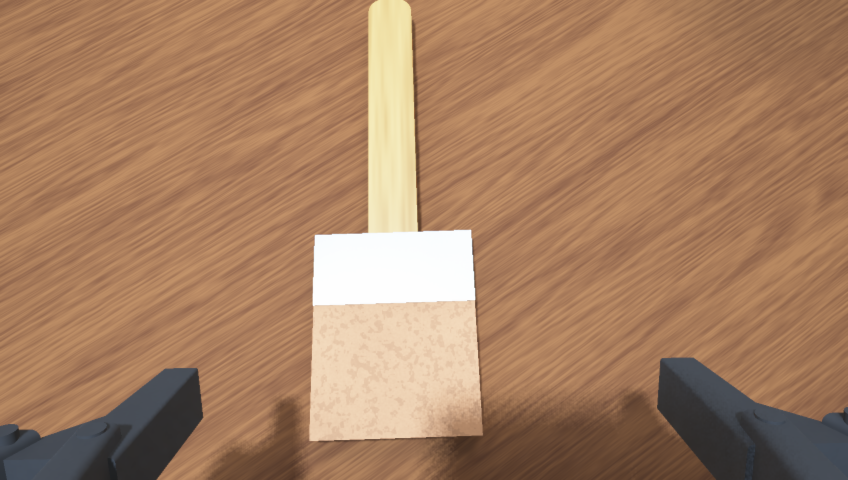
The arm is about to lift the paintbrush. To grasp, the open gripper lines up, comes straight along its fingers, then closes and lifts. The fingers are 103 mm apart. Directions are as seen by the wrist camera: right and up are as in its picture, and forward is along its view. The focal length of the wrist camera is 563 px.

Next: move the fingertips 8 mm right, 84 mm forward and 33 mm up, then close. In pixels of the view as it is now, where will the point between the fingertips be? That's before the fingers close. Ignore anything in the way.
(449, 242)

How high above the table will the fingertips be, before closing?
8 mm

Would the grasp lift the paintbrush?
Yes.

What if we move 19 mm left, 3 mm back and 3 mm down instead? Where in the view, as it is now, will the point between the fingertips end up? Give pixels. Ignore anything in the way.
(344, 406)

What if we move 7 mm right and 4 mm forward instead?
(457, 386)

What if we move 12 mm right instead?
(483, 389)

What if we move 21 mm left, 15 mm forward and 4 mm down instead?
(344, 391)

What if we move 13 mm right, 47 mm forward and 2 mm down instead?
(468, 353)

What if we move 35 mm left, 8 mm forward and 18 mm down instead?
(285, 452)

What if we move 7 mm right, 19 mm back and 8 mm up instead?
(467, 372)
